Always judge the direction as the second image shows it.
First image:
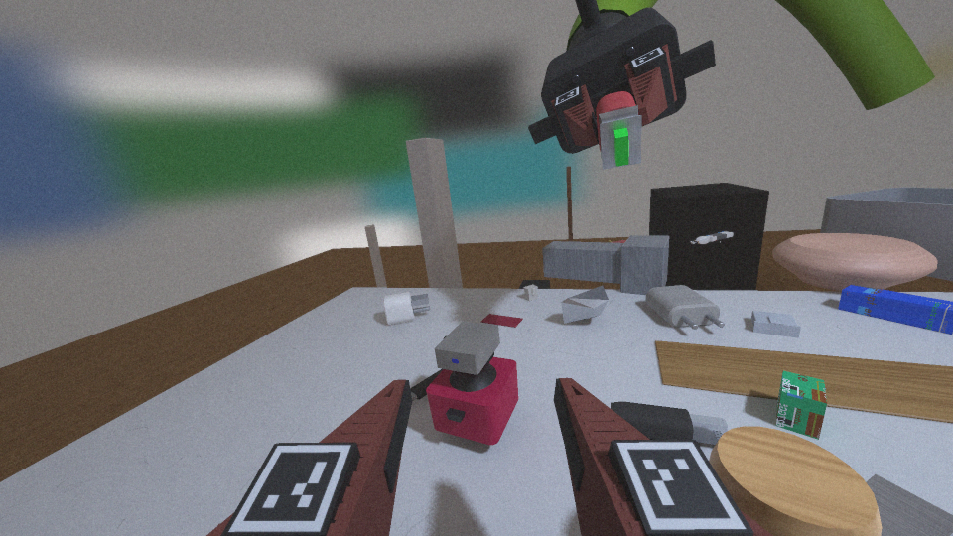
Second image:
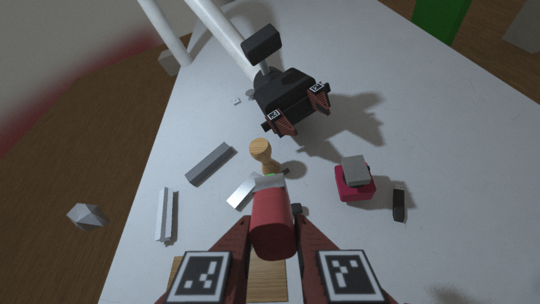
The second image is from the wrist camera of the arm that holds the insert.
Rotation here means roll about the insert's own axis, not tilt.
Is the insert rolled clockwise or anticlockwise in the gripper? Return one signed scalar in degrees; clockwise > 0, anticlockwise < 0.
-12
